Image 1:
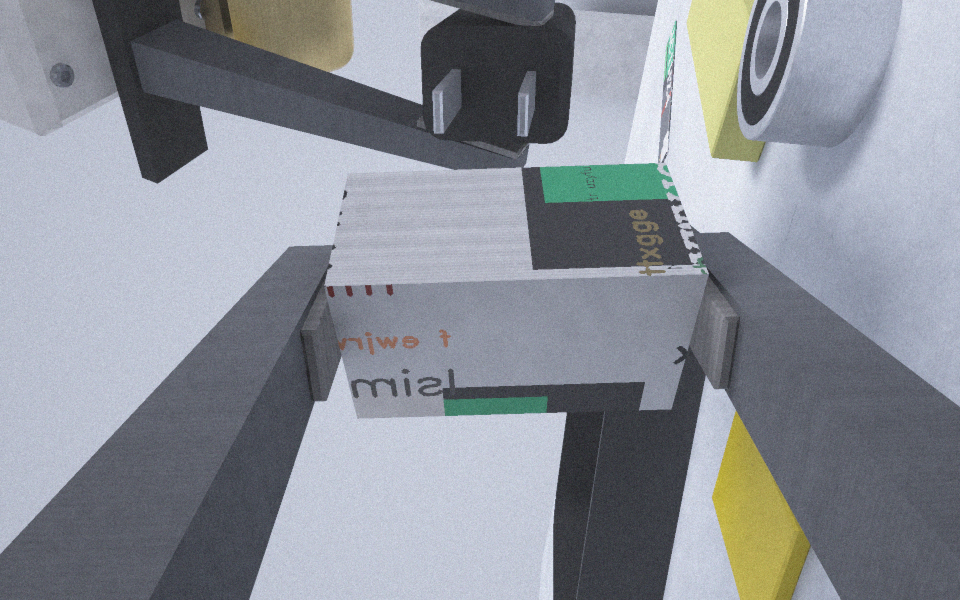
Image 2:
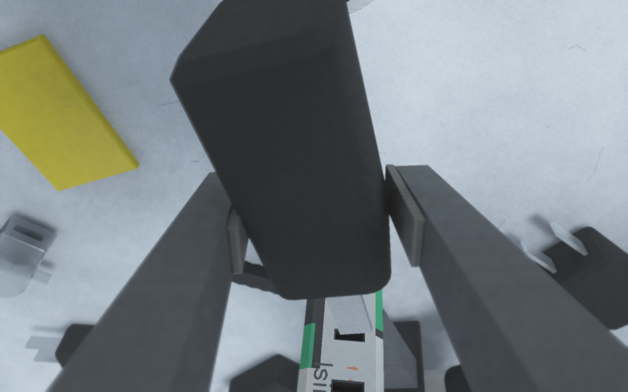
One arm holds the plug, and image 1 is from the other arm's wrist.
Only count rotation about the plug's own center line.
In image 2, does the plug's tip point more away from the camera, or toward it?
away
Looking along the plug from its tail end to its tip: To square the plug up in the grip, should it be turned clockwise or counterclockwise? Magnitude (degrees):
8 deg counterclockwise
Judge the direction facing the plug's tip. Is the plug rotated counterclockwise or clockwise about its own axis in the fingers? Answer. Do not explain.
counterclockwise
